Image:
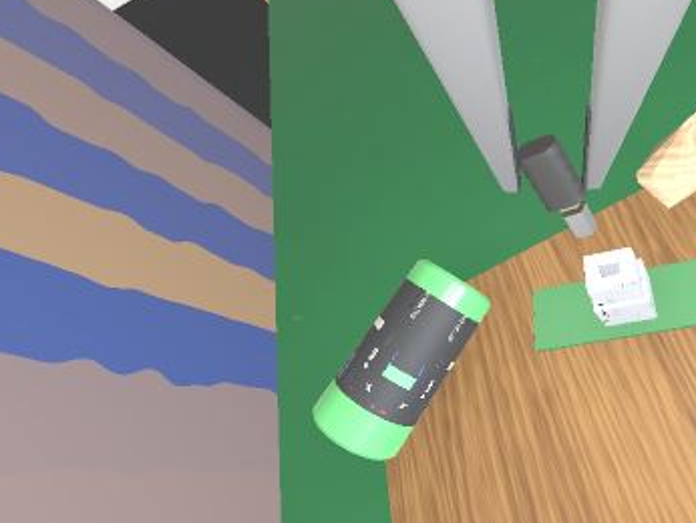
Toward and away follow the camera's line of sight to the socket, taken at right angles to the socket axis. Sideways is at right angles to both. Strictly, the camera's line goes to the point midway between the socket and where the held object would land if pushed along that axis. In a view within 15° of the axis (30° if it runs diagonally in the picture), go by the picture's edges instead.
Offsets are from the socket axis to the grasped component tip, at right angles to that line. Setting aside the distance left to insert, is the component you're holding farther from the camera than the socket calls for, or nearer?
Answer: Farther

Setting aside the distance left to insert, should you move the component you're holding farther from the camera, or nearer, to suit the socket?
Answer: Nearer

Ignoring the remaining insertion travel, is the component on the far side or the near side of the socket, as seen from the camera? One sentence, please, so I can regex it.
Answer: It is on the far side.

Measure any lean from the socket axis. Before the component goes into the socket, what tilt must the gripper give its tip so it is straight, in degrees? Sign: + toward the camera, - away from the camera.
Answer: -21°

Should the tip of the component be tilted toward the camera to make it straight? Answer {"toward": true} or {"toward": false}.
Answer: {"toward": false}
